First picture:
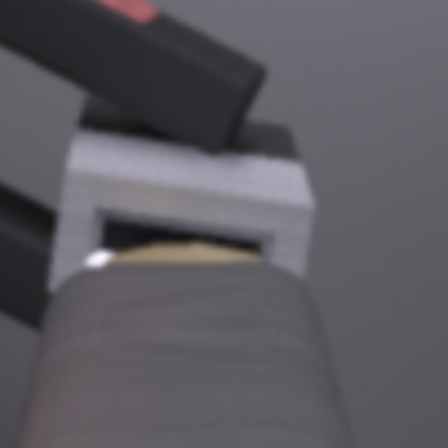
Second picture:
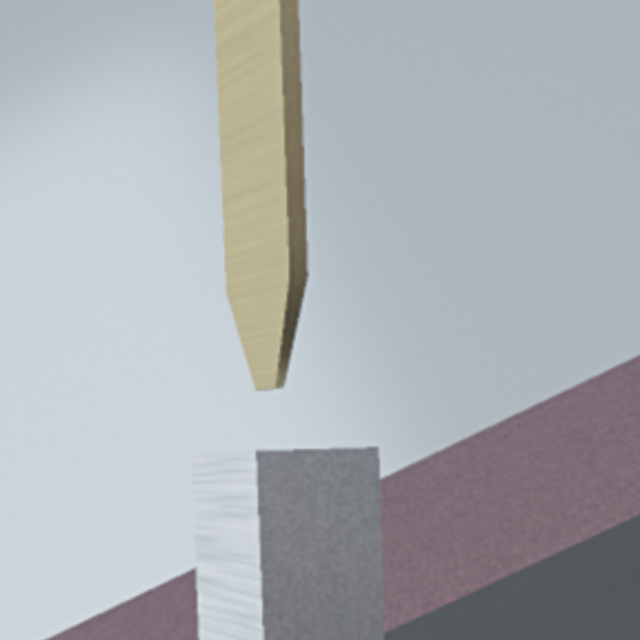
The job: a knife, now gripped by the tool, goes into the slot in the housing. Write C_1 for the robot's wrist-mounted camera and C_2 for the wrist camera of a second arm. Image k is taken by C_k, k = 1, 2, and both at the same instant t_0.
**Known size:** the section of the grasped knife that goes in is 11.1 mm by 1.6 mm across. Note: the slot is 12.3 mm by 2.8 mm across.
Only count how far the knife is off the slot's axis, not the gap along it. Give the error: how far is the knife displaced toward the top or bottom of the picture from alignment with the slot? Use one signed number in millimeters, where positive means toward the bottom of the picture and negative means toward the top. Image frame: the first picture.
-0.6 mm
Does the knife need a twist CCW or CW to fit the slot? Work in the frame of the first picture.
It needs a 10° twist CW.
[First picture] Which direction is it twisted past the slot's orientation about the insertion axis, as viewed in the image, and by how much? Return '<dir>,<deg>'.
counterclockwise,10
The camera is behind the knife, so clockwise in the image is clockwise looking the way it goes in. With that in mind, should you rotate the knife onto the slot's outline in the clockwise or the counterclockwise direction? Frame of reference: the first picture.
Rotate it in the clockwise direction.
